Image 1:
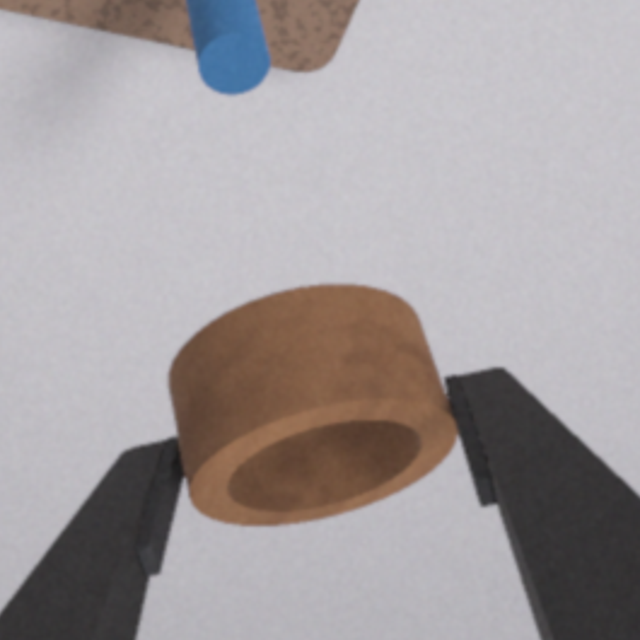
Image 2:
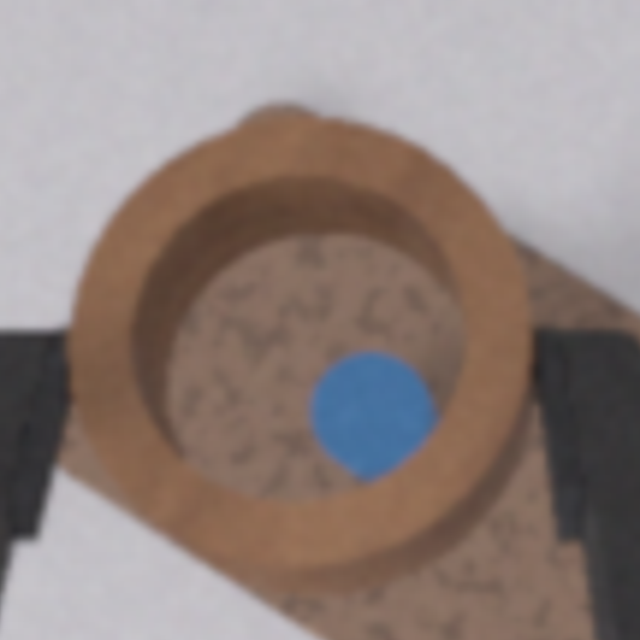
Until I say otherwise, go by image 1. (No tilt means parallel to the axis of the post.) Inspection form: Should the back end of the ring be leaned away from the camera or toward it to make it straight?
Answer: The back end should be leaned 8° toward the camera.

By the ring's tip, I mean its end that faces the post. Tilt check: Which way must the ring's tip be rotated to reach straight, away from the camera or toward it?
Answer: The tip must be rotated 8° away from the camera.

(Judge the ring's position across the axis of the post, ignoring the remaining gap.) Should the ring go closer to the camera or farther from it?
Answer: Farther

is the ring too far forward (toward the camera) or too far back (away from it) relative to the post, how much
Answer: too far forward, 2.2 mm

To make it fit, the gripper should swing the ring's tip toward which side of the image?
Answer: Right
